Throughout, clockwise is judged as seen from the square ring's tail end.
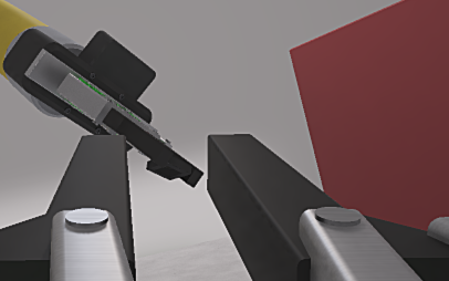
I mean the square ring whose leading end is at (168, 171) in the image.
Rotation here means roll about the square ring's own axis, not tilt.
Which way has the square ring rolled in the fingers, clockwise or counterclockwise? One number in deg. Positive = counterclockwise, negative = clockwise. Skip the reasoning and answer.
-12
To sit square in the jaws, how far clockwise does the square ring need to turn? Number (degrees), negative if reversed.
-12
